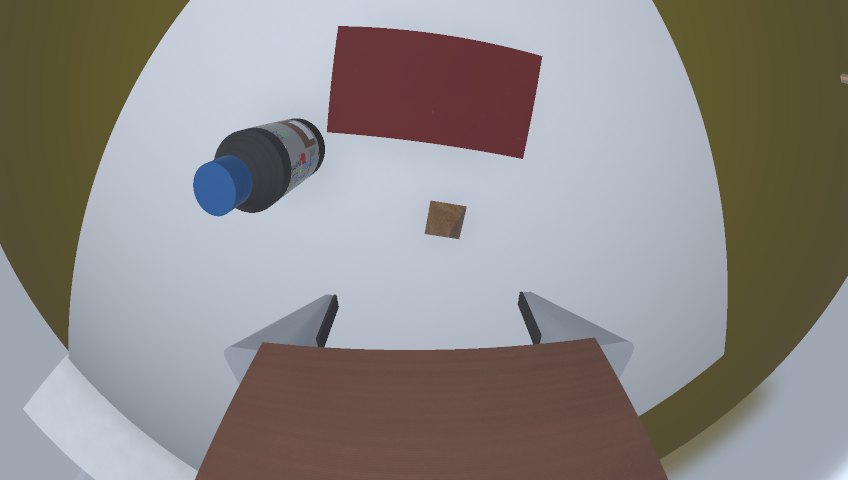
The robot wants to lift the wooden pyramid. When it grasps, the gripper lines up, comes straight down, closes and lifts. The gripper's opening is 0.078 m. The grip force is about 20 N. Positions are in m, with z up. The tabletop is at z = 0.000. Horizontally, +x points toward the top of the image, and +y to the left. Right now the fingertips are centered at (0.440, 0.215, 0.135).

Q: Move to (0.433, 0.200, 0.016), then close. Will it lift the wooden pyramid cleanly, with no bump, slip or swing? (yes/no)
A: no

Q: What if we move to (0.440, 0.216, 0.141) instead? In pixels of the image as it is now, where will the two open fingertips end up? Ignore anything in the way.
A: (331, 309) and (519, 307)

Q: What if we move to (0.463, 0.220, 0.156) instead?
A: (299, 283) and (528, 281)

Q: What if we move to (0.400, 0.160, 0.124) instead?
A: (456, 350) and (590, 338)

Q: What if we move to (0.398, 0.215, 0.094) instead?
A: (363, 316) and (491, 315)

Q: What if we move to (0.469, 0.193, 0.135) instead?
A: (384, 241) and (578, 238)

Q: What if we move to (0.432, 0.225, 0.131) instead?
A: (321, 309) and (491, 309)

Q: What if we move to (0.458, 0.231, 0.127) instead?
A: (301, 256) and (482, 254)

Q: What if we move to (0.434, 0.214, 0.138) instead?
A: (339, 316) and (519, 313)
